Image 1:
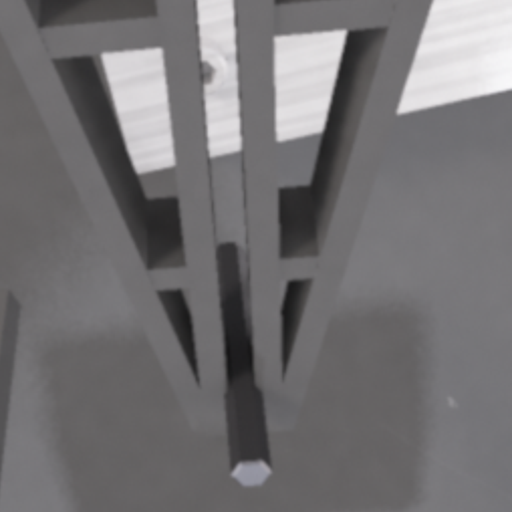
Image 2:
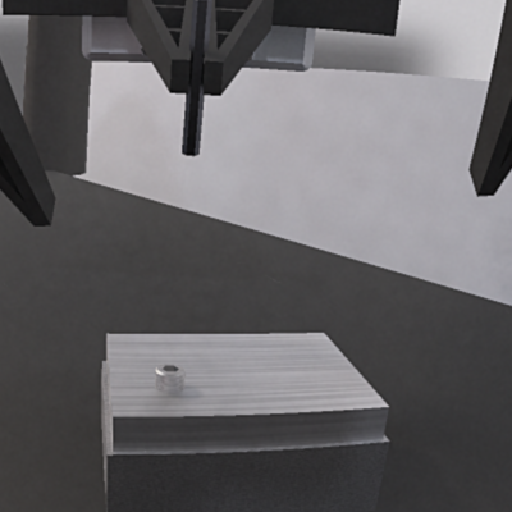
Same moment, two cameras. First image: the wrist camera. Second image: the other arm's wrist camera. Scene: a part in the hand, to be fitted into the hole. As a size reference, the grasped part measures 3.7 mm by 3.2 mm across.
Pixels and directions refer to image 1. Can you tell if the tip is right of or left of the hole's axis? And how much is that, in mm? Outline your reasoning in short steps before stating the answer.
Tip at (228, 252), hole at (202, 73)
Gap along the axis ≈ 48.0 mm
Pushed straight in, it lands at (216, 81)
Its miss has a component of 13.1 px right
Scale that way ≈ 7.32 px/mm
Offset = 13.1 / 7.32 = 1.8 mm
So: 1.8 mm right

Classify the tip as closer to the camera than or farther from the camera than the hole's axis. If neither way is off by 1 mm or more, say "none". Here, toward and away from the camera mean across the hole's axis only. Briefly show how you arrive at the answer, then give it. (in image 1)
Image 1: tip at (228, 252), hole at (202, 73)
Image 2: tip at (190, 154), hole at (170, 368)
Let g be the gap along the axis, d the offset away from image 1's camera, and s the offset to the right in image 1
s ≈ 1.8 mm
In image 1 it looks 18.5 mm out along the axis: 0.36 g + 0.93 d - 0.01 s = 18.5
In image 2 it looks 43.1 mm out along the axis: 0.91 g - 0.41 d - 0.01 s = 43.1
Solving: g = 48.0 mm, d = 1.3 mm
So: farther

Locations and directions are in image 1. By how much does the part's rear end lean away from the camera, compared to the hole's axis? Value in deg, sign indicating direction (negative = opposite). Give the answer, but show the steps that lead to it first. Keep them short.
If it were straight, the part would be seen about 29° from end-on
It's seen about 39° from end-on
Its rear end leans 39 - 29 = 10° farther from the camera, so its tip points closer to the camera
So: 10

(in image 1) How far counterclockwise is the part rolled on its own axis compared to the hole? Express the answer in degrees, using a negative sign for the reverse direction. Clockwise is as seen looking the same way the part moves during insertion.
-8
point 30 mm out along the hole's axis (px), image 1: (207, 169)
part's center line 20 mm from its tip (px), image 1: (242, 383)
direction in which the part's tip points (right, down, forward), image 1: [-0.01, -0.73, 0.68]
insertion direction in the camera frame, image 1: [0.02, -0.61, 0.79]
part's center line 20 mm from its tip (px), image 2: (198, 57)
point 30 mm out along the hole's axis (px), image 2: (177, 238)
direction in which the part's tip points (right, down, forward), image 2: [-0.08, 0.93, 0.36]
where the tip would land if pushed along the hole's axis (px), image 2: (178, 371)
